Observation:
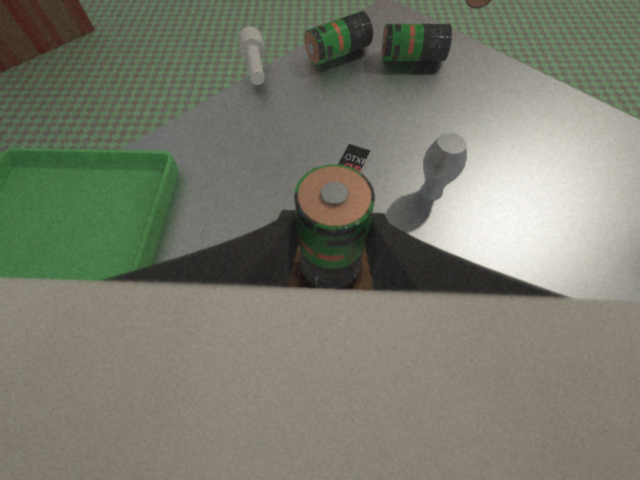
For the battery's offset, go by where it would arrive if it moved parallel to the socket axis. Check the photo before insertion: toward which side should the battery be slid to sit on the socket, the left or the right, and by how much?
The left, 1.4 mm
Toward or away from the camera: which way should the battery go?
Toward the camera
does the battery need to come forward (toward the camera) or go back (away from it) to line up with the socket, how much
forward, 1.0 mm
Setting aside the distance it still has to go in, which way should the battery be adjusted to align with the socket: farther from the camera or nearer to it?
Nearer
